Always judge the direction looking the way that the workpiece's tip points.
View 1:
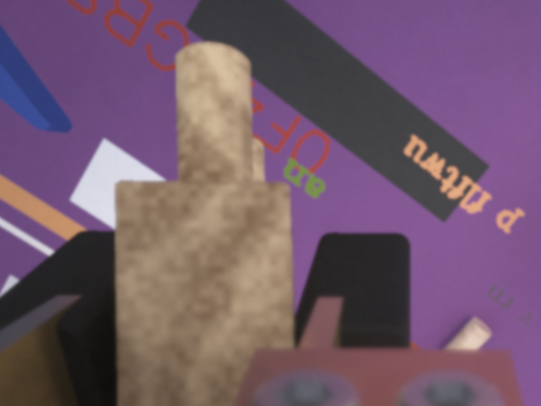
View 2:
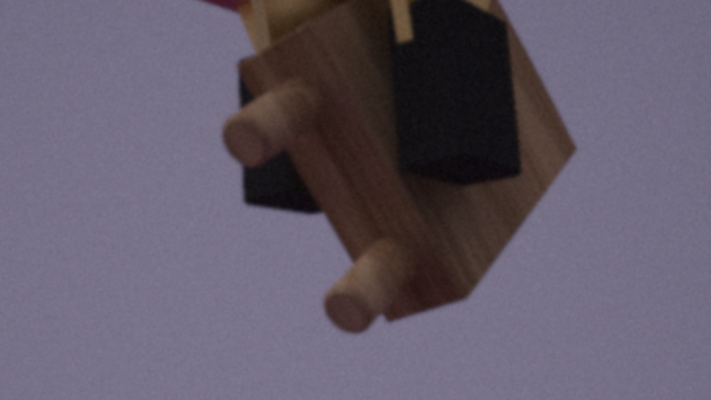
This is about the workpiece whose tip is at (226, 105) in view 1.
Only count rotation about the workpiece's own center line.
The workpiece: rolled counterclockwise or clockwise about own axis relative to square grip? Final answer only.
Clockwise
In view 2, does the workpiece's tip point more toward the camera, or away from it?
Toward
